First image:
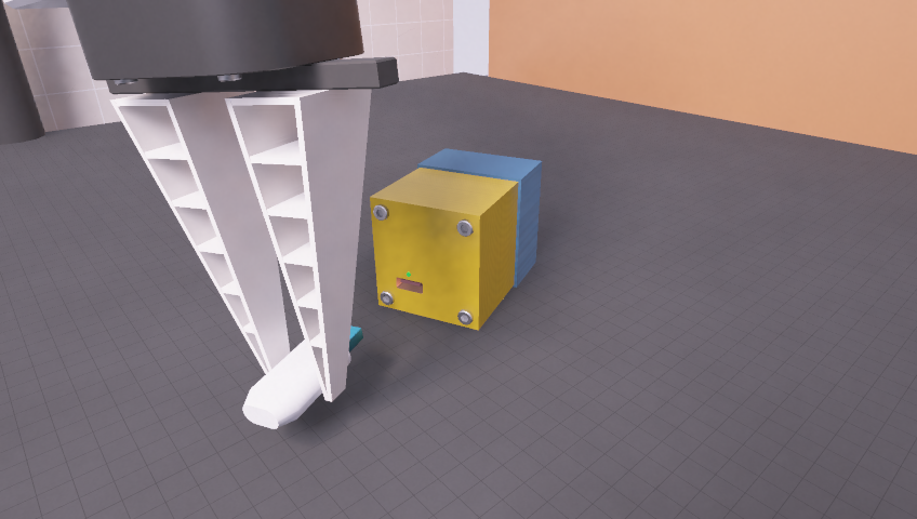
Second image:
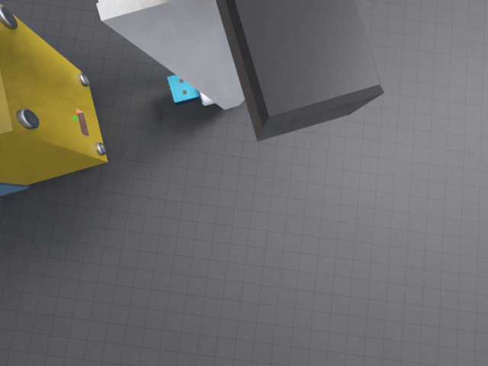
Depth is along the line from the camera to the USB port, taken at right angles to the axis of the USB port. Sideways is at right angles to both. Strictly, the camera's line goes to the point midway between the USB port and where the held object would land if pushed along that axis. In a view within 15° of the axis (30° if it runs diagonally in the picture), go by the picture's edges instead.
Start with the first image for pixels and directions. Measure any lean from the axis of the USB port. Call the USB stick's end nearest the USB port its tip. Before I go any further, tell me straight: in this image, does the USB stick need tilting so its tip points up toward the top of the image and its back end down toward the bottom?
No
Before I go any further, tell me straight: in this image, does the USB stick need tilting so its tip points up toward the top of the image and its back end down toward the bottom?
No
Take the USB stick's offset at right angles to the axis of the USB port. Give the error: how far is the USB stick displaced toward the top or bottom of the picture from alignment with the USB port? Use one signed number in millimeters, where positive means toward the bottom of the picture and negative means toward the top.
-2.8 mm
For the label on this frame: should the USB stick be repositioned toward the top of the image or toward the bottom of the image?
Bottom
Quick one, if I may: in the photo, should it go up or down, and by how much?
Down, 2.8 mm
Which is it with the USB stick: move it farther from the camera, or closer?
Move it farther from the camera, 3.6 mm.
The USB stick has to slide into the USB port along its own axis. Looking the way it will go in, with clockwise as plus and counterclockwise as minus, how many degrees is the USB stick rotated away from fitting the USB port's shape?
-5°
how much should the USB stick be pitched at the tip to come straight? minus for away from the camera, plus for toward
-2°
